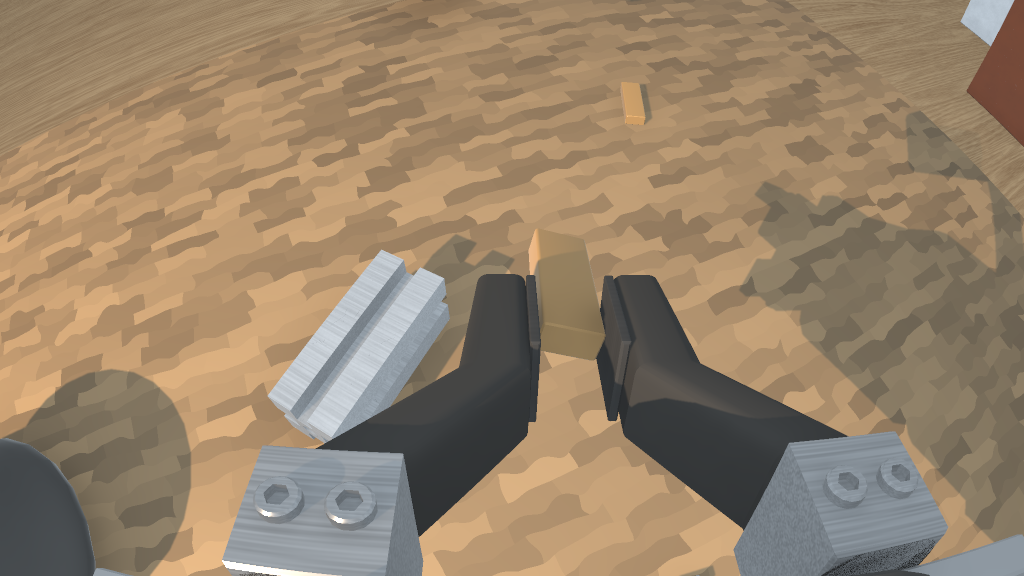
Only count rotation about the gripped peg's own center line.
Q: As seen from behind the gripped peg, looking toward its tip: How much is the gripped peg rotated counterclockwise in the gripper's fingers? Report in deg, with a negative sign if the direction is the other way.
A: -14

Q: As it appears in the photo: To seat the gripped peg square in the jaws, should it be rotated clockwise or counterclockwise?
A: counterclockwise

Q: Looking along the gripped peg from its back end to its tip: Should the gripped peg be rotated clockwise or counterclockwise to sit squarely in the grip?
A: counterclockwise
